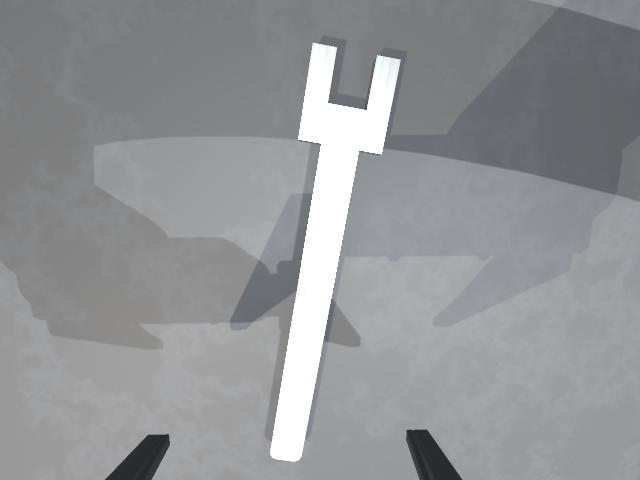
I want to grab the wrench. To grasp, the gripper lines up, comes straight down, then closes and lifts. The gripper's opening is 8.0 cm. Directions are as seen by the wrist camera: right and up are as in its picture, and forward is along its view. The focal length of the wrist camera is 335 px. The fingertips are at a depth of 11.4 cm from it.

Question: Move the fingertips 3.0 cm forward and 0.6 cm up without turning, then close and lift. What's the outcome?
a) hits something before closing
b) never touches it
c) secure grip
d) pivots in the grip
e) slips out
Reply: b

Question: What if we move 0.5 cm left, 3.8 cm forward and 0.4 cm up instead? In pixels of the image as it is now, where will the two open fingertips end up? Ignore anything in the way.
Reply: (196, 380) and (373, 377)

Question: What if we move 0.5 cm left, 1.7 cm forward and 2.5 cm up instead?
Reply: (176, 348) and (382, 344)

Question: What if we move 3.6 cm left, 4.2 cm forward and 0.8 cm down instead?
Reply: (133, 402) and (306, 399)
